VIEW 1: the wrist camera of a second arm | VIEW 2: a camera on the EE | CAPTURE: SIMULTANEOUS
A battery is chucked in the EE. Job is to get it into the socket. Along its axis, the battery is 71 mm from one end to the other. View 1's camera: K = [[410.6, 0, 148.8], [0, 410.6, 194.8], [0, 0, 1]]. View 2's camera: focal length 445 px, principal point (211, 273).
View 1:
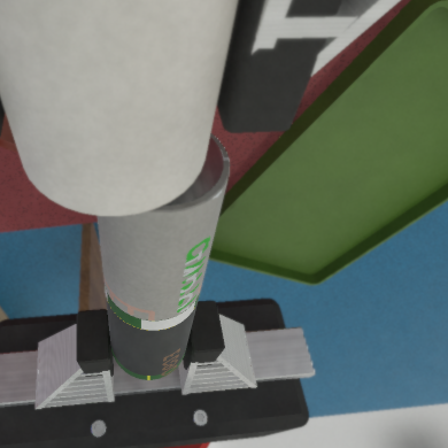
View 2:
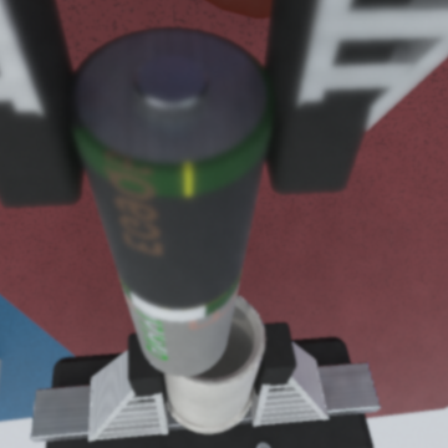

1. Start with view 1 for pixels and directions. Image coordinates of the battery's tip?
(160, 157)
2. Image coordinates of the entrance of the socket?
(114, 142)
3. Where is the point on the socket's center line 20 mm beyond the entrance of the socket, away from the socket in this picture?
(118, 219)
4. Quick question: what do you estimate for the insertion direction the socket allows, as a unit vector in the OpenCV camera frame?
[0.03, -0.60, -0.80]
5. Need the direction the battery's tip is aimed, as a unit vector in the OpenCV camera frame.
[0.03, -0.66, -0.75]
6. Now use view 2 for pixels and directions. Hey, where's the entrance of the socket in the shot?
(211, 334)
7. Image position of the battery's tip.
(184, 333)
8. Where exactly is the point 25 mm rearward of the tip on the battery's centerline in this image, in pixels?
(181, 287)
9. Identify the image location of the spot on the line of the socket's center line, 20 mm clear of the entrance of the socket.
(214, 294)
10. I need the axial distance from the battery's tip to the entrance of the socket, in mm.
3 mm
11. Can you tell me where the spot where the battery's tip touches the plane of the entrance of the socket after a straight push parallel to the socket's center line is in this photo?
(184, 338)
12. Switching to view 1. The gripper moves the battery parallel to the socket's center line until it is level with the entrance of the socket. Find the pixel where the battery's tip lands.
(162, 143)
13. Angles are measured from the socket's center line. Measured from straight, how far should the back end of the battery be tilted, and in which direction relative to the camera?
4°, away from the camera
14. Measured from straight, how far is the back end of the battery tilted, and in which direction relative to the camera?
4°, toward the camera
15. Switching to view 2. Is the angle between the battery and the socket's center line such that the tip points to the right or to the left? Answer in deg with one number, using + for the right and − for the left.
-1
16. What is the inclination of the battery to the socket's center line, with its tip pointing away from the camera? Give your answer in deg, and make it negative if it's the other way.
4
